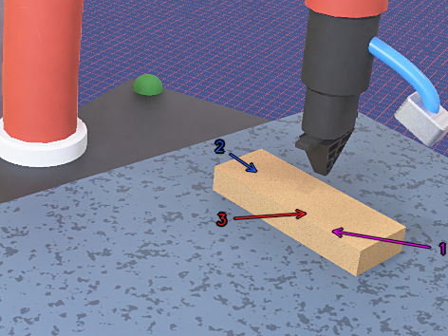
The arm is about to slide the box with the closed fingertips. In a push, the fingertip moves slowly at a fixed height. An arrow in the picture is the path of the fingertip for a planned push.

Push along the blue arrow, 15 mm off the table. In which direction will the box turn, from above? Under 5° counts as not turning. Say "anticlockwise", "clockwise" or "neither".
neither
